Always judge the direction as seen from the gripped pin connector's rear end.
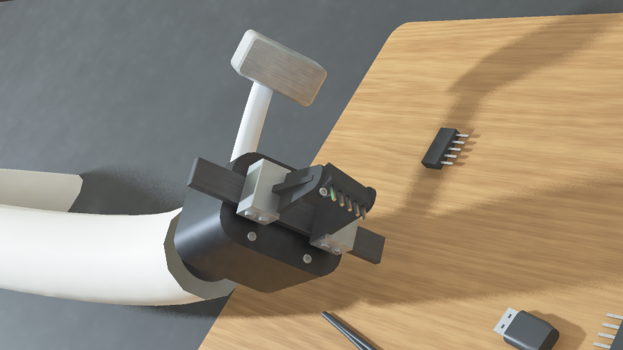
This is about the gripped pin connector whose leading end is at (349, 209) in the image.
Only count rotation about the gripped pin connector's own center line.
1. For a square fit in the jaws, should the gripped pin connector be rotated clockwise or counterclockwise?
Clockwise

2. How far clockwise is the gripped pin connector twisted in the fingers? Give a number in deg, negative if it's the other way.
-10
